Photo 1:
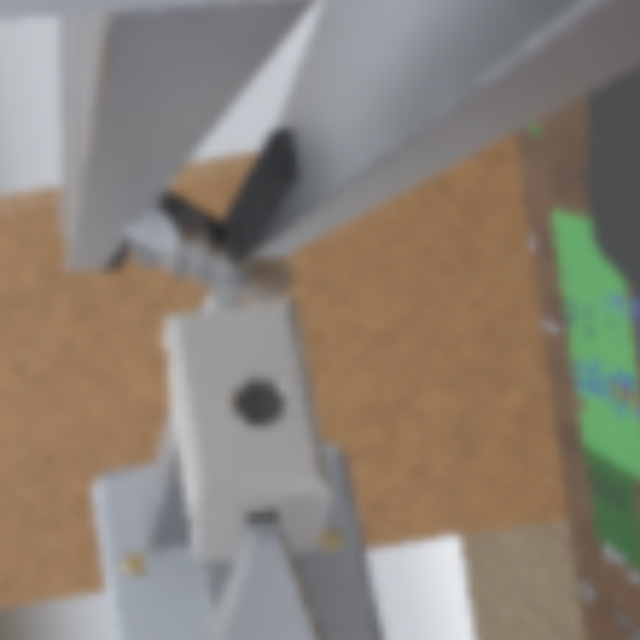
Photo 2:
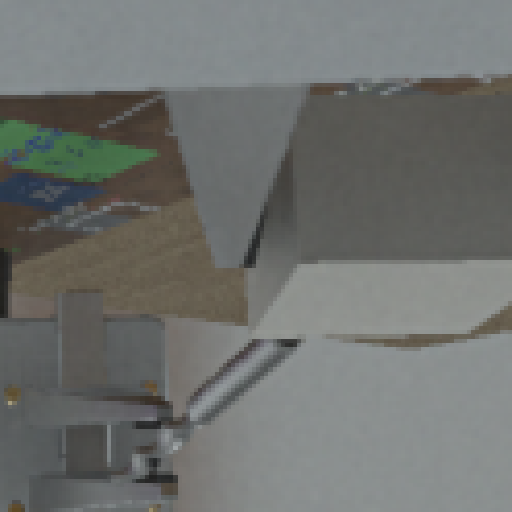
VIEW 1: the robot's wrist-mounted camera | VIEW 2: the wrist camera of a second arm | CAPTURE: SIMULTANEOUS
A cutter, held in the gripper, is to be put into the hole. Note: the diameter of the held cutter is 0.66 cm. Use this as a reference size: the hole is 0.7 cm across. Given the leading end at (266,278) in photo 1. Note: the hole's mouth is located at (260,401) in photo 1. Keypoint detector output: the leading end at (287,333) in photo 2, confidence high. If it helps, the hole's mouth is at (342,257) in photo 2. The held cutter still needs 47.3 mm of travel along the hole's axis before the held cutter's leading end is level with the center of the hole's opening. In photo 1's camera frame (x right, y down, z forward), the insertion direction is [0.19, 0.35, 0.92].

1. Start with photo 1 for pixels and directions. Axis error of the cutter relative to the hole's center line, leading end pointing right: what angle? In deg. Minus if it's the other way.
6
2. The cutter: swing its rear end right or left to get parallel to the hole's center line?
Right
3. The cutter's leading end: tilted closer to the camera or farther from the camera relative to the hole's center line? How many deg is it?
Farther, 19°
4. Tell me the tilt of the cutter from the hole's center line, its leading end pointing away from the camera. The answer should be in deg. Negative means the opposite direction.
19
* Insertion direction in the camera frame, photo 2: [0.08, -0.26, -0.96]
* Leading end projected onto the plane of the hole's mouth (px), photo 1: (258,397)
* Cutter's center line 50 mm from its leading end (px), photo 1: (209,252)
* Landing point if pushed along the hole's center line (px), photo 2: (347,258)
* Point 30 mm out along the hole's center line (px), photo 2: (302,309)
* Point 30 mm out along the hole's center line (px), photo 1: (265,331)
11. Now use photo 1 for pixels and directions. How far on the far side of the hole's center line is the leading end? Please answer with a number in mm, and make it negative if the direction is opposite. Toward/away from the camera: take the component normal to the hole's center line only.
0.6
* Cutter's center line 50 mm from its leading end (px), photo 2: (179,428)
